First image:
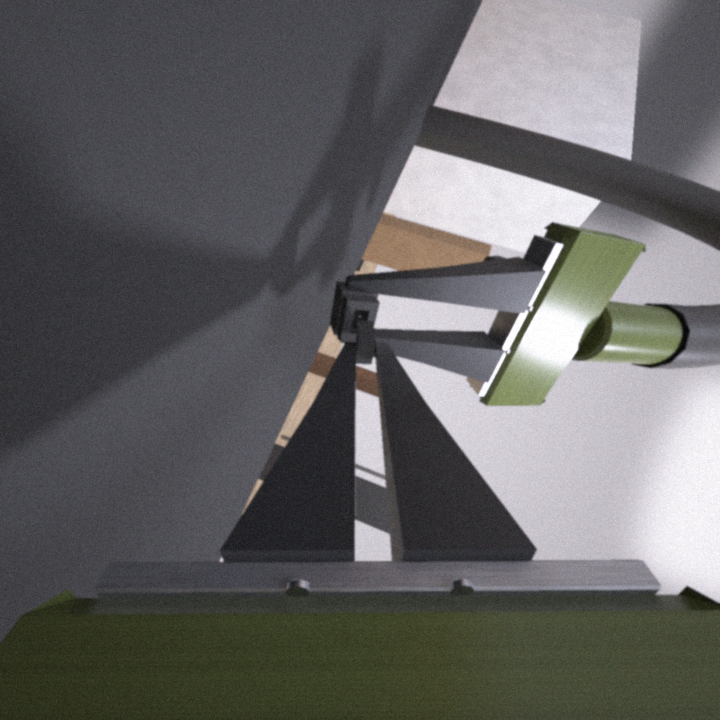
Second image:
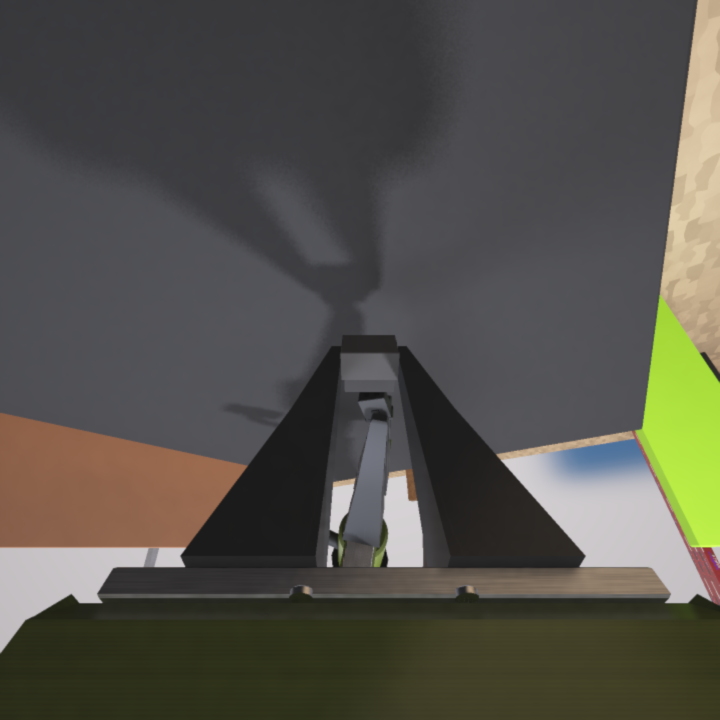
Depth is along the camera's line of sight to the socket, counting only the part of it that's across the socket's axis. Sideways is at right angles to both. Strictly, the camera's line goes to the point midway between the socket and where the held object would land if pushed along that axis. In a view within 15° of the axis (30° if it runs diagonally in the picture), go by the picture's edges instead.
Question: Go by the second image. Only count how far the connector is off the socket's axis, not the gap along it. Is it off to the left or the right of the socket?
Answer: right

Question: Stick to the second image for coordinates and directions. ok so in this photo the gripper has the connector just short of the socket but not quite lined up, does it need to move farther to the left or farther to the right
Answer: farther to the left

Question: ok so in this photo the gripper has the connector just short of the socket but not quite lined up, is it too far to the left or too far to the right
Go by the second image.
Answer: too far to the right

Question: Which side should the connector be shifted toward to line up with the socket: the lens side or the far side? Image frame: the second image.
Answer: the far side

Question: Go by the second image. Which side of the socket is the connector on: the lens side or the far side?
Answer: the lens side

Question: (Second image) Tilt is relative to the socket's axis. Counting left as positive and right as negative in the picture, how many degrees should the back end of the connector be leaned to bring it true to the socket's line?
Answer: 17°

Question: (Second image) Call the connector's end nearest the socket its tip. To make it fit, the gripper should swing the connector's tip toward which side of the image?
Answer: Right

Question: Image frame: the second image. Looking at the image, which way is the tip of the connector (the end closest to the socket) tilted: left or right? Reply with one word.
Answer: left

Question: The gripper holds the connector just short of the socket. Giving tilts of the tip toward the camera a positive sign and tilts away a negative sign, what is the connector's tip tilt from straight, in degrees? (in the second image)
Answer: +12°

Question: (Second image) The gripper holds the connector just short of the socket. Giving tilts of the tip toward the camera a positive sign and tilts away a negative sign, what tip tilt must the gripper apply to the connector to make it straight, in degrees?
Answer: -12°

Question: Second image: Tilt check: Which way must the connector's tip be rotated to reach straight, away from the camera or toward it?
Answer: The tip must be rotated 12° away from the camera.
